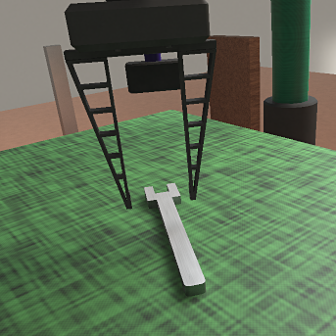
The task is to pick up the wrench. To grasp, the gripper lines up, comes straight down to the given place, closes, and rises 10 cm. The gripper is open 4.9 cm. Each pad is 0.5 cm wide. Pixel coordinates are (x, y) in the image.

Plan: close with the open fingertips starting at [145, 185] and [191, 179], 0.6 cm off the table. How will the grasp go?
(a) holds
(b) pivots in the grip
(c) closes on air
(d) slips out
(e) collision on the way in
c
